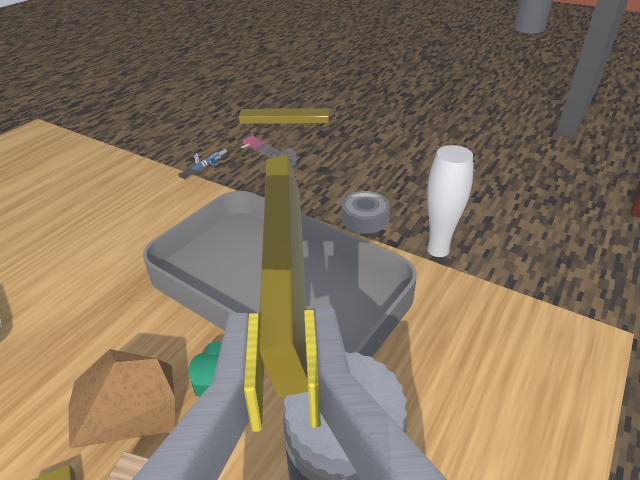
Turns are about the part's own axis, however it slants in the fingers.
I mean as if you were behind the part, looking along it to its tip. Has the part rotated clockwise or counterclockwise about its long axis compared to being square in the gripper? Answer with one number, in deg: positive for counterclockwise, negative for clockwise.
+12

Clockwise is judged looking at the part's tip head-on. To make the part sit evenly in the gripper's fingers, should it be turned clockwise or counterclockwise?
Counterclockwise

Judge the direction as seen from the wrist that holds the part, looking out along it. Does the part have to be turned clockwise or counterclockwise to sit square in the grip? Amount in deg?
Clockwise, 12°

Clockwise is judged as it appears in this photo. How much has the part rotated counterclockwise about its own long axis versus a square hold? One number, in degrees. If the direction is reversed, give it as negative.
+12
